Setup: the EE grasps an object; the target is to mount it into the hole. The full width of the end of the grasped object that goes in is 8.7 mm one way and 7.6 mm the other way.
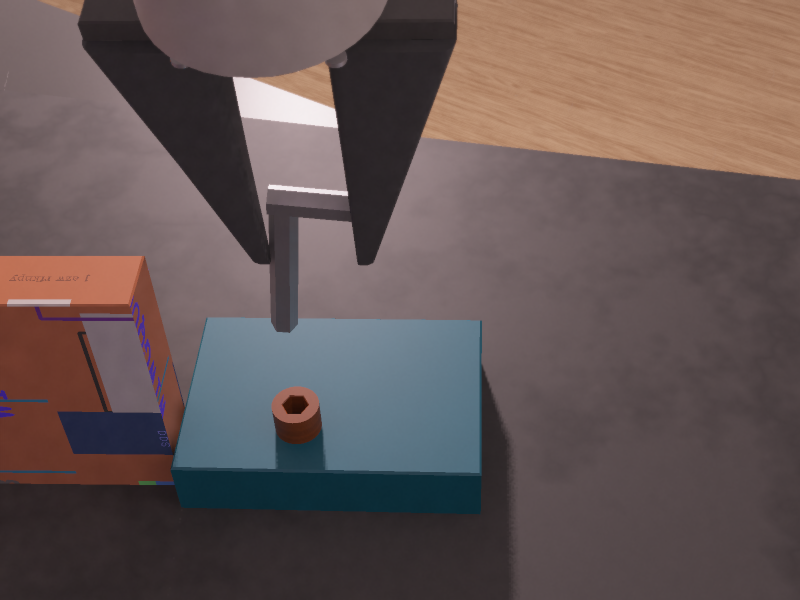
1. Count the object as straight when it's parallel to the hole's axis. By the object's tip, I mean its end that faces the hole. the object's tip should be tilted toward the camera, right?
yes
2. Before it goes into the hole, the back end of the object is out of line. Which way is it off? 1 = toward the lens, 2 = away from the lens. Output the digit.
1
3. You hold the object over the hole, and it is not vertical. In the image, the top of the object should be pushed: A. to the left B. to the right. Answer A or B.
A
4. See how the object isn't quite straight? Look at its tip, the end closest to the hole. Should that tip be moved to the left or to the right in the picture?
Right
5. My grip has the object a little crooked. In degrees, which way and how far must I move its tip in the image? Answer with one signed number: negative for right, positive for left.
-5.1°
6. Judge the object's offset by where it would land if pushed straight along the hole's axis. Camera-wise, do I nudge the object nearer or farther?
nearer
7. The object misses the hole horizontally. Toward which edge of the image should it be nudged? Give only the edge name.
left
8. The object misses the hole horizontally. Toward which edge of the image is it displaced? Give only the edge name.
right
